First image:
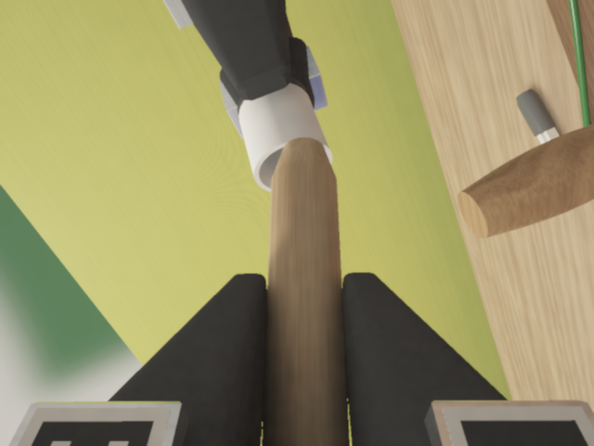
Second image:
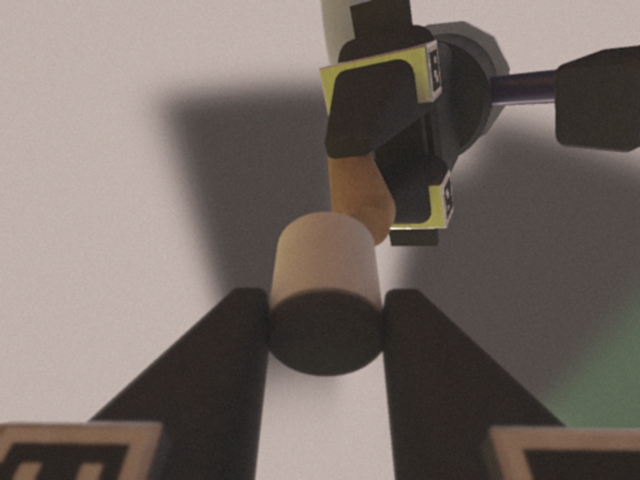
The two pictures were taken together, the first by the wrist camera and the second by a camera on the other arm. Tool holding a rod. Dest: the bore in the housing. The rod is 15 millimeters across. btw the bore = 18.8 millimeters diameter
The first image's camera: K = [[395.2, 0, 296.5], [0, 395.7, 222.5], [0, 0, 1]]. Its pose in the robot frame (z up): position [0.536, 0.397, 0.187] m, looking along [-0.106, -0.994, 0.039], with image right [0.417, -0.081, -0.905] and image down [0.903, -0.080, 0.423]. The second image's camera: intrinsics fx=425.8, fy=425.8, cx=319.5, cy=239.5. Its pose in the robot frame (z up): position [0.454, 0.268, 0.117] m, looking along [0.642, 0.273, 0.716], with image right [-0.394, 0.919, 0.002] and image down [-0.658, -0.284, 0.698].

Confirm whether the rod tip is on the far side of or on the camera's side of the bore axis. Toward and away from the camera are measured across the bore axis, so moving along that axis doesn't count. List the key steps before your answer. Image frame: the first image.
The first image: tip at (303, 150), bore at (293, 168)
The second image: tip at (367, 227), bore at (326, 250)
Let g be the gap along the axis, d the offset away from the first image's camera, and s the offset to the right in the first image
s ≈ 3.9 mm
In the first image it looks -3.4 mm out along the axis: 0.8 g + 0.61 d - 0.01 s = -3.4
In the second image it looks 9.1 mm across the axis (right is positive): -1.0 d - 0.04 s = 9.1
Solving: g = 2.9 mm, d = -9.3 mm
Answer: camera's side

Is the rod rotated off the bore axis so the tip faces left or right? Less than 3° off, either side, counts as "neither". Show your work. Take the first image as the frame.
Tip at (303, 150)
50 mm back along its center line: (305, 372)
If it were straight, that would be at (378, 359)
The difference has a component of 74.2 px left
At about 5.53 px/mm, that's 74.2 / 5.53 = 13.4 mm
Its rear end leans asin(13.4 / 50) = 16° that way, so its tip points right
Answer: right

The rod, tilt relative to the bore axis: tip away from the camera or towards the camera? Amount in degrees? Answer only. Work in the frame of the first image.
towards, 2°

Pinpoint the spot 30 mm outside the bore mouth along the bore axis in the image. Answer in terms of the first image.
(326, 269)

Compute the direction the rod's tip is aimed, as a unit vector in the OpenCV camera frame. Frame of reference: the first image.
[0.00, -0.90, 0.44]

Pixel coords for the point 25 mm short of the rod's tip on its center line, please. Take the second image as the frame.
(358, 192)

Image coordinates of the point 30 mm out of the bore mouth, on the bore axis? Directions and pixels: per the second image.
(326, 178)

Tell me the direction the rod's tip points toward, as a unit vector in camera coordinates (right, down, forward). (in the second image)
[0.00, 0.41, -0.91]

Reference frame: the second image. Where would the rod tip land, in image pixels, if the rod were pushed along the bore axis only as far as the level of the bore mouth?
(368, 236)

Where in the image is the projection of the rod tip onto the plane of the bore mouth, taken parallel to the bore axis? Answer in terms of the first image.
(300, 141)

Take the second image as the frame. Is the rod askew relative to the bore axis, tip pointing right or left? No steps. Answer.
right

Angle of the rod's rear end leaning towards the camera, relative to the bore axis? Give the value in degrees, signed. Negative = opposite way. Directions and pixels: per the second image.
-16
